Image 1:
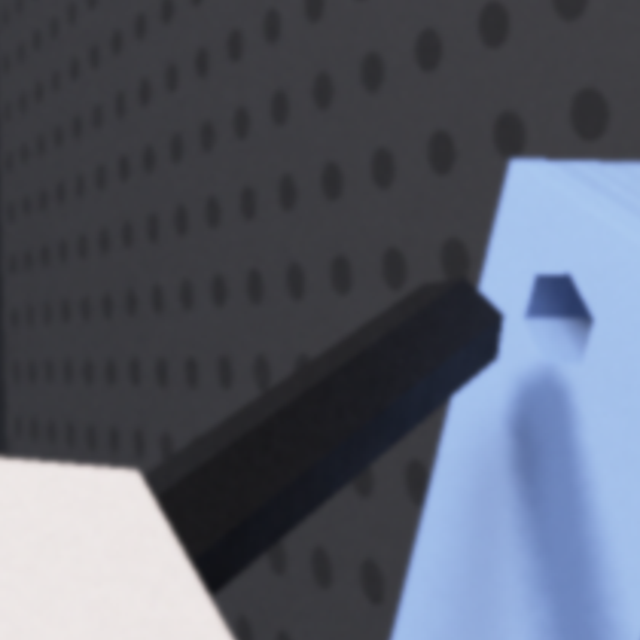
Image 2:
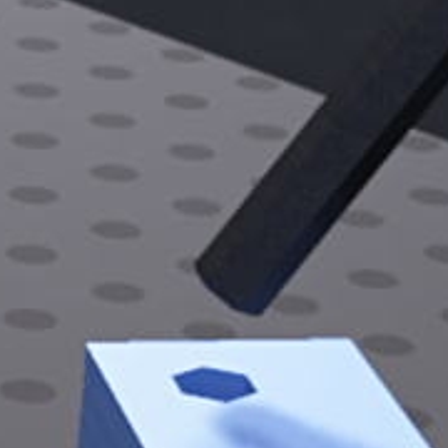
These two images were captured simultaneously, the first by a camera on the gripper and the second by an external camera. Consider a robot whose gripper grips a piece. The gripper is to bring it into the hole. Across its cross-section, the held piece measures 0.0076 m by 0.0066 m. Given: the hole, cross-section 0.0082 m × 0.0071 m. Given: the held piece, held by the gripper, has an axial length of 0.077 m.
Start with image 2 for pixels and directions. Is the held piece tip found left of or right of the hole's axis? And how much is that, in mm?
0.0 mm

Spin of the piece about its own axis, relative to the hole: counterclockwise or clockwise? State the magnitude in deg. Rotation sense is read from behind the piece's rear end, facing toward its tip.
Counterclockwise, 3°

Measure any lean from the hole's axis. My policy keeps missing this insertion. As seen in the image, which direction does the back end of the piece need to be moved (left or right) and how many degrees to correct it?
Left, 32 degrees

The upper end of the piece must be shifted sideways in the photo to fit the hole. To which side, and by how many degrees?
Left, 32°

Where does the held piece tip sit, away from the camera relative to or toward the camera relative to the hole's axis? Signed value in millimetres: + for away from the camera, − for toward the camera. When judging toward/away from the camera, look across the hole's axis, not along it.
+0.1

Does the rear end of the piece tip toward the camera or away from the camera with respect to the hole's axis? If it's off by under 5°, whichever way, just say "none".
Away
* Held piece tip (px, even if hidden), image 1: (462, 319)
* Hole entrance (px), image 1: (557, 319)
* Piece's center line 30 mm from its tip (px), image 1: (254, 475)
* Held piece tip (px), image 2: (223, 293)
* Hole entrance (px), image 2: (214, 384)
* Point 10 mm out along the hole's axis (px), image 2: (224, 280)
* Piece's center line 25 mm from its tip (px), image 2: (398, 75)
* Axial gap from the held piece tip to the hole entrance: 8.7 mm
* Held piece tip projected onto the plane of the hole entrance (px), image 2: (214, 383)
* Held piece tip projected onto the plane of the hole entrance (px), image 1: (558, 318)
